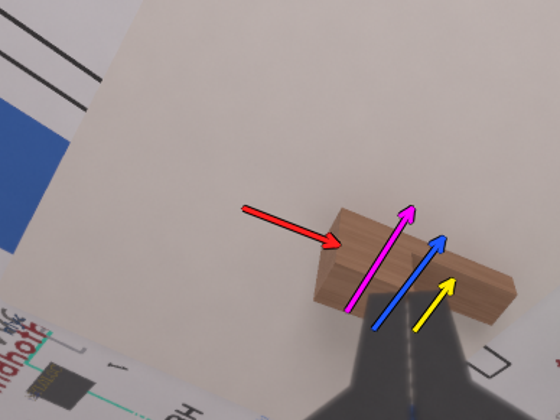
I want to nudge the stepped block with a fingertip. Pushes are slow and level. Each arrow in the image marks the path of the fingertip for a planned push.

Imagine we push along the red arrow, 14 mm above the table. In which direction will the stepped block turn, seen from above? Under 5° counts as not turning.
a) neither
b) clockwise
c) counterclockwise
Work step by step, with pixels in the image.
The push goes from [244, 208] to [337, 244].
In the image, it goes mostly right.
The center of mass is at [397, 271].
The push's line passes through the center of mass.
Pushing right, through the center of mass, slides it with almost no turn.
Answer: a
